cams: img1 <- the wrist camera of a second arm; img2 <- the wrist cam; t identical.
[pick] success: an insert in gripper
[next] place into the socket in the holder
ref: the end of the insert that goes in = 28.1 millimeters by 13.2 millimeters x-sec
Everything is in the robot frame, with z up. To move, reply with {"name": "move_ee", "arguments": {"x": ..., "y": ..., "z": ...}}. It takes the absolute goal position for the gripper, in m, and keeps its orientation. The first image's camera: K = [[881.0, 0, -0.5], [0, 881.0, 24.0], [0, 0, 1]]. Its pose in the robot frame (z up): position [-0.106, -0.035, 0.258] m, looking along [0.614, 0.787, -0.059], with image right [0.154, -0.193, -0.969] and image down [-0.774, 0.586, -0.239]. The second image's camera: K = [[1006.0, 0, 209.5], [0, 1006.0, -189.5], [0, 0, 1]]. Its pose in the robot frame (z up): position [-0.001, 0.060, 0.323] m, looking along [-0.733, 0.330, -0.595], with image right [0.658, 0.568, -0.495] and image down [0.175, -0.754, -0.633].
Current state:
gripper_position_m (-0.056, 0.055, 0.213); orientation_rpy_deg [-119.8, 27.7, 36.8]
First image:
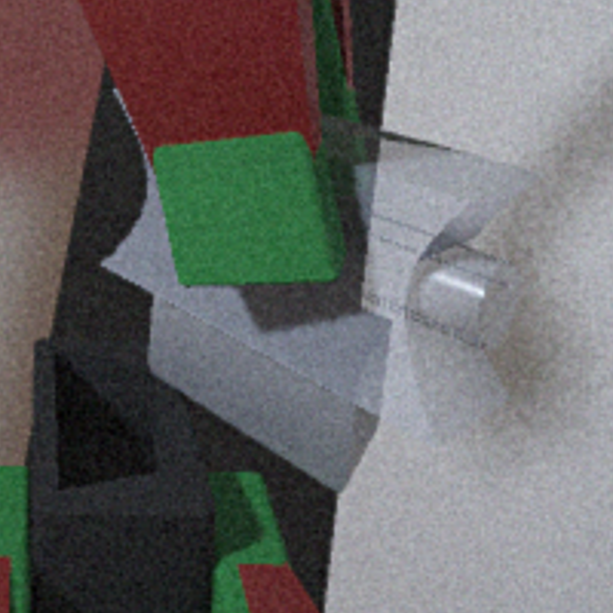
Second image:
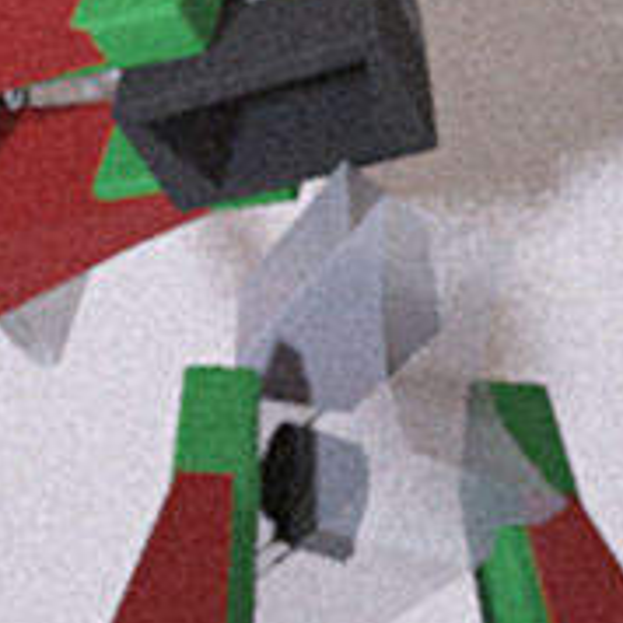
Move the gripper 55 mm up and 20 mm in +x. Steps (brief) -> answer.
Now at (-0.056, 0.055, 0.213)
Move by (0.020, 0.000, 0.055)
x: -0.056 + 0.020 = -0.036
y: 0.055 + 0.000 = 0.055
z: 0.213 + 0.055 = 0.268
Final answer: {"name": "move_ee", "arguments": {"x": -0.036, "y": 0.055, "z": 0.268}}
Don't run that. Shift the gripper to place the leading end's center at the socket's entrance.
{"name": "move_ee", "arguments": {"x": -0.059, "y": 0.060, "z": 0.231}}
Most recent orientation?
[-119.8, 27.7, 36.8]
